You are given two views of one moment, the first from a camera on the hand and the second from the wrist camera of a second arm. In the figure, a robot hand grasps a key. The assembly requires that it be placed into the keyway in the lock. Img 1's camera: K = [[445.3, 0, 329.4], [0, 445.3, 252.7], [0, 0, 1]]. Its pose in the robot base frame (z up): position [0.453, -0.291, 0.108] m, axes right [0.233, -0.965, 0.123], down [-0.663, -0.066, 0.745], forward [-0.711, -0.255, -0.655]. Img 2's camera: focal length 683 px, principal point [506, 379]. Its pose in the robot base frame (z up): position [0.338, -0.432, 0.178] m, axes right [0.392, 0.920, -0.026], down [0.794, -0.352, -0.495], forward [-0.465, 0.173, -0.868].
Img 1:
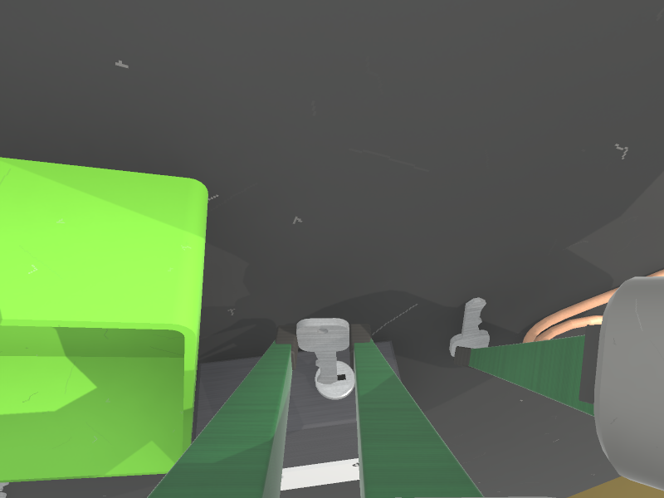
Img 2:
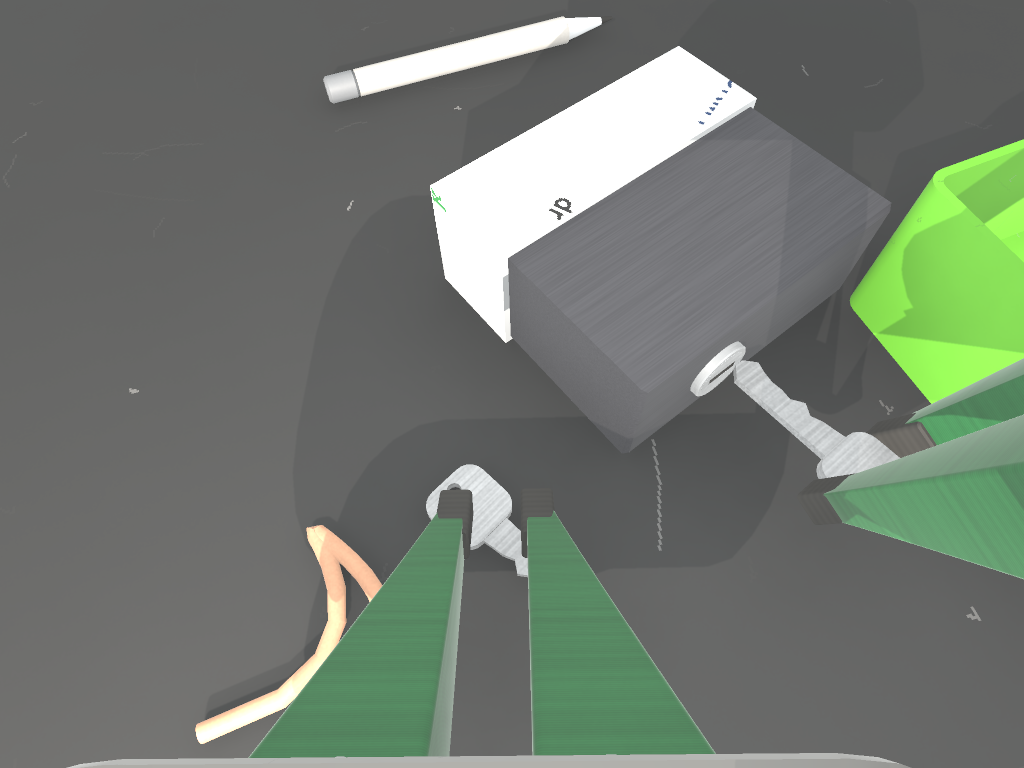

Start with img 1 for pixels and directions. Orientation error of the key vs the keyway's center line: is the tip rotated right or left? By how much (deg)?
0.7° right
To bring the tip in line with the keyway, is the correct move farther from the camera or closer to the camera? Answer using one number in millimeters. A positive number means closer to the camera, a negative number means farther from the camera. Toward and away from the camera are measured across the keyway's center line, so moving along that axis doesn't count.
-2.5
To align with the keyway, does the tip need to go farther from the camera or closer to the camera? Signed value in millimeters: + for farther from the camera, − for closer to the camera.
2.5
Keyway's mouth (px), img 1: [335, 378]
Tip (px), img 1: [327, 382]
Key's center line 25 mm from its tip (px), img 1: [325, 355]
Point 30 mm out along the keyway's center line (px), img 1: [334, 344]
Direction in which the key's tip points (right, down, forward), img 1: [0.03, 0.65, 0.76]
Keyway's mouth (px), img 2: [721, 372]
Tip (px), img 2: [737, 364]
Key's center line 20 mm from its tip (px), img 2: [798, 417]
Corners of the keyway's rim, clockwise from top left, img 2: [710, 380], [735, 360], [732, 365], [707, 385]
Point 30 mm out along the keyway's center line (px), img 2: [811, 454]
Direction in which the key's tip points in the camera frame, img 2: [-0.62, -0.67, 0.41]
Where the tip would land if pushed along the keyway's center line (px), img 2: [733, 361]
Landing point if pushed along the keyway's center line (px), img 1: [327, 383]
